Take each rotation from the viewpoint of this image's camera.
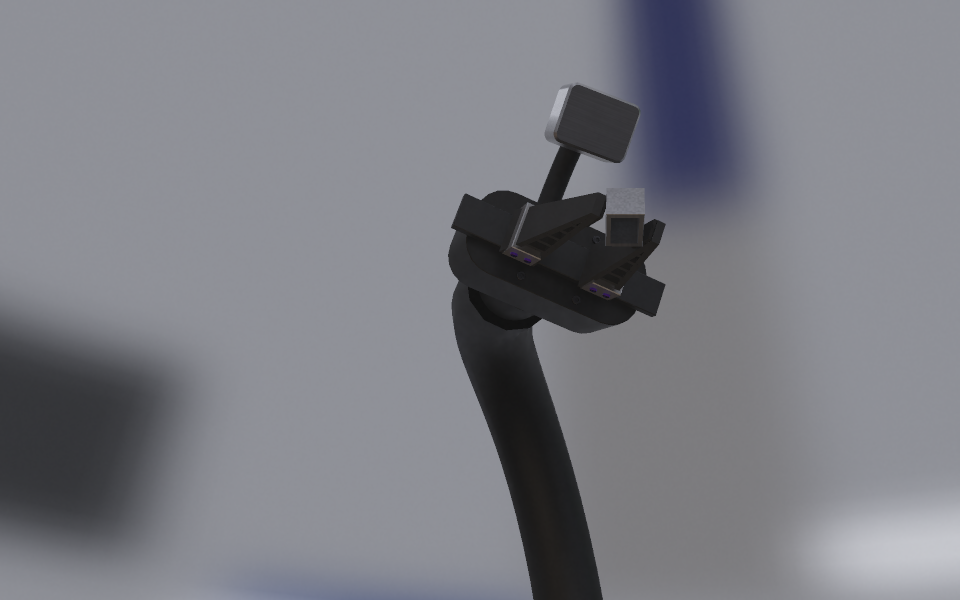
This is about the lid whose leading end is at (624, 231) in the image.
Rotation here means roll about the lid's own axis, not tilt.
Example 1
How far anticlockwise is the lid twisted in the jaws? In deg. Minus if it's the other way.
29

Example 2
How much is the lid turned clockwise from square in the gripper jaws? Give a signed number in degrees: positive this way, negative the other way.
-29
